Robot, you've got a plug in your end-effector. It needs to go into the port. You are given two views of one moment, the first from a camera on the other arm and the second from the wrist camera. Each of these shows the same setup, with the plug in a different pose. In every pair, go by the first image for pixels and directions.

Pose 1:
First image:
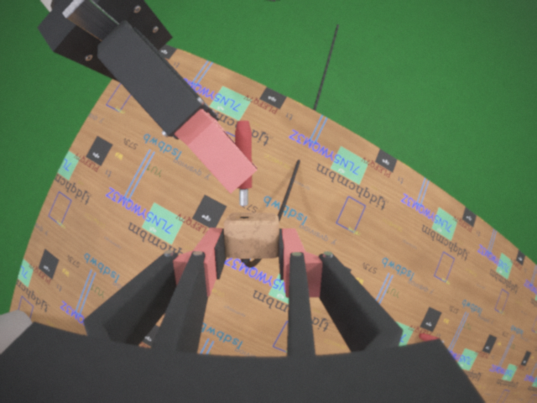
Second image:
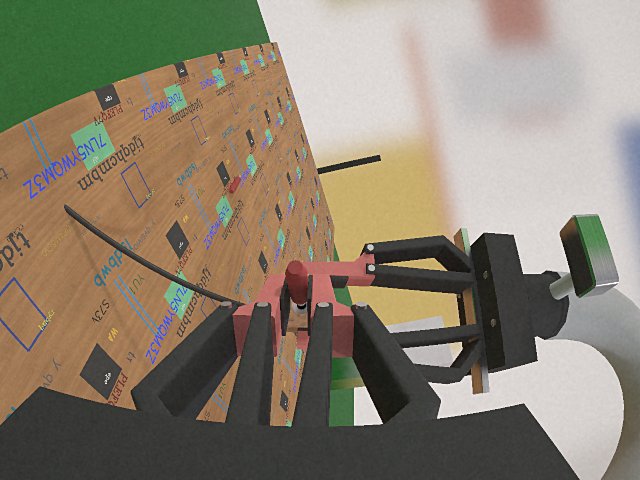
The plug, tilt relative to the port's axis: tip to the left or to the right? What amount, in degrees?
0.0°
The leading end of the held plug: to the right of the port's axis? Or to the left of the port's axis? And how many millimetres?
0.2 mm left
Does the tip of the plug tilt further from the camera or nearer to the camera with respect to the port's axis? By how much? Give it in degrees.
0.0°

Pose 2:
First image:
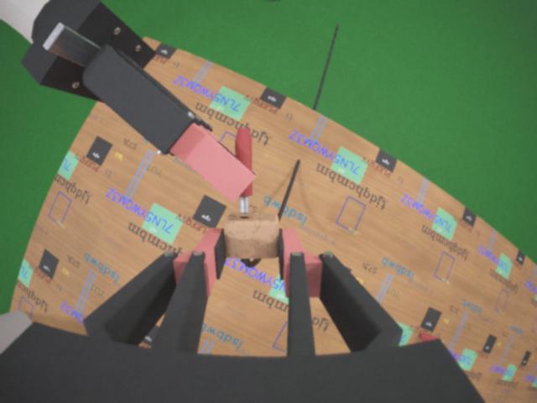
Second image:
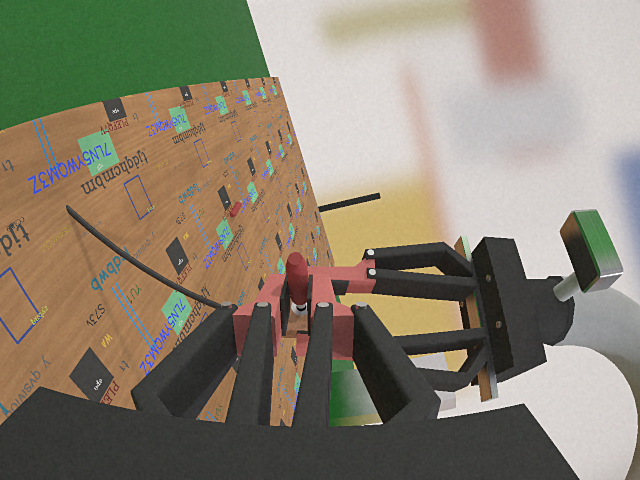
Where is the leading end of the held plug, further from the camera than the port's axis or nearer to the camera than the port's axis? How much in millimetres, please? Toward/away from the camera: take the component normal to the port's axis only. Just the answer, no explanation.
0.0 mm
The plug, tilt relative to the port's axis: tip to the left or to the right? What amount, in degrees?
0.0°
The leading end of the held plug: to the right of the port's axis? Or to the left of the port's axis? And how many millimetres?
0.0 mm
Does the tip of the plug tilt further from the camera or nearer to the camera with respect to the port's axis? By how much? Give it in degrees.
0.0°

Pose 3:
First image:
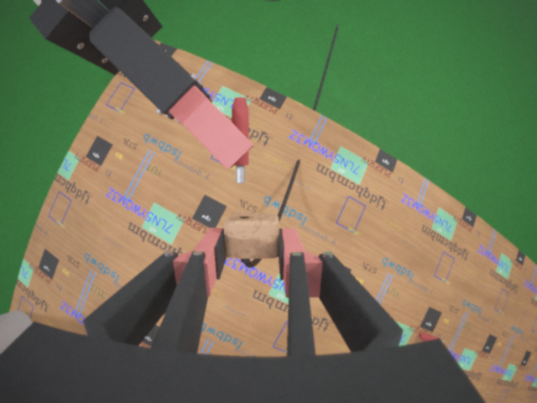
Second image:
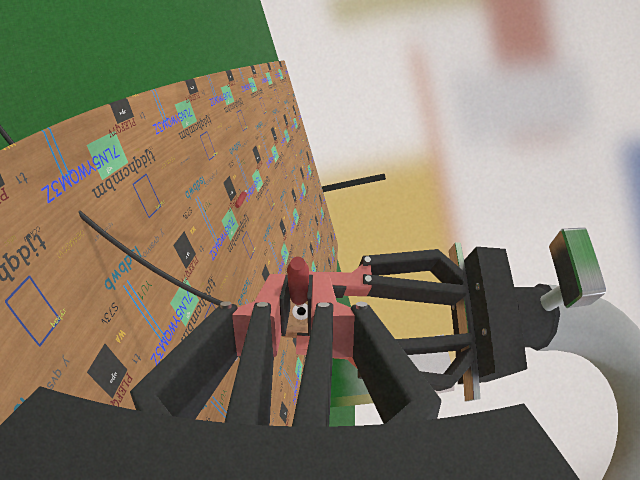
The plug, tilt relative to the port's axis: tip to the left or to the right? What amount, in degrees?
0.1° right
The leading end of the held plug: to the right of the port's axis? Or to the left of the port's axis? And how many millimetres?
2.1 mm left
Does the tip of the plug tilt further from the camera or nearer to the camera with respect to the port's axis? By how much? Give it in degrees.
2.3° further
